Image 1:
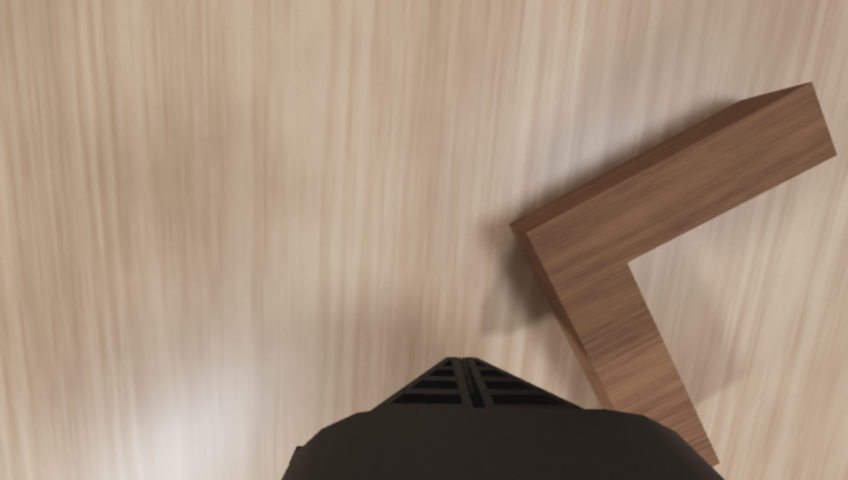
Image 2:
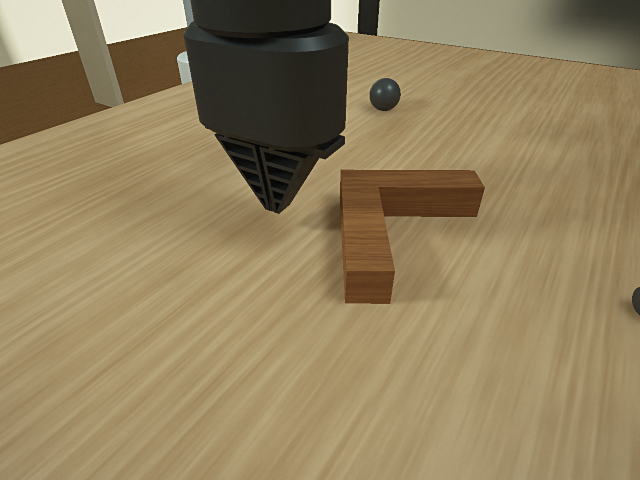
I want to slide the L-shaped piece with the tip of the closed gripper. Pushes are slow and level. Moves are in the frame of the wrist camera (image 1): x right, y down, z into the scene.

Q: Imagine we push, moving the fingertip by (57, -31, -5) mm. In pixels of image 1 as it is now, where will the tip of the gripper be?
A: (609, 298)

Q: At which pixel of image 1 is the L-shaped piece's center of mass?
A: (639, 277)

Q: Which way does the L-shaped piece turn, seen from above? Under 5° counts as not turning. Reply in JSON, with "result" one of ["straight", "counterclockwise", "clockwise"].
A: {"result": "straight"}

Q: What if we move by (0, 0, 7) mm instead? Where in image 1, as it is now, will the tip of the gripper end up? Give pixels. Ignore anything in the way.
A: (459, 366)
